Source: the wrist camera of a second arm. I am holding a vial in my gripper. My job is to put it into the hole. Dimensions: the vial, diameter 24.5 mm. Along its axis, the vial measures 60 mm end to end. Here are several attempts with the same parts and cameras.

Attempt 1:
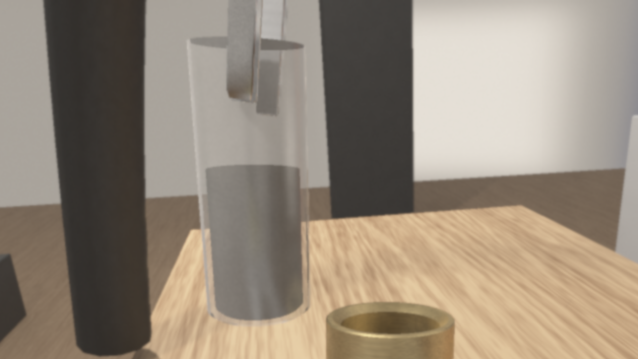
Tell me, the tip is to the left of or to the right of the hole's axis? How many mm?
Left, 32.0 mm
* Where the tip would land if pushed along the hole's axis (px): (260, 317)

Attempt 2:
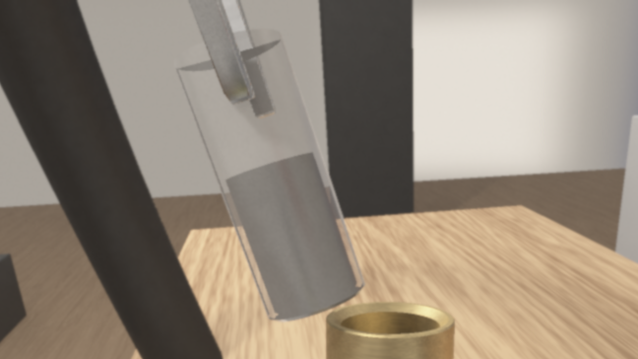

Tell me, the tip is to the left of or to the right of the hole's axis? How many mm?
Left, 17.7 mm
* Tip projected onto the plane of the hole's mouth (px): (318, 320)

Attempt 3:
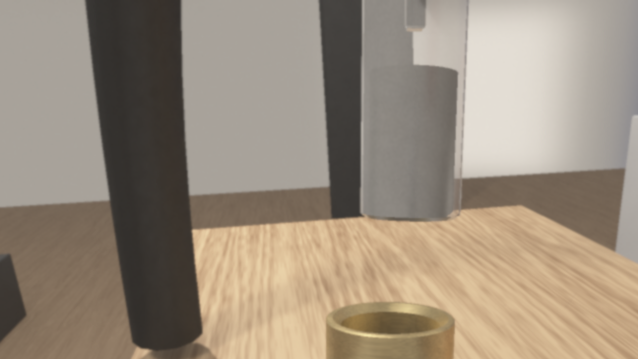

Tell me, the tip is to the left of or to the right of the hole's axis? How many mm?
Right, 4.4 mm
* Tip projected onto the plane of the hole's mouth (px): (408, 314)
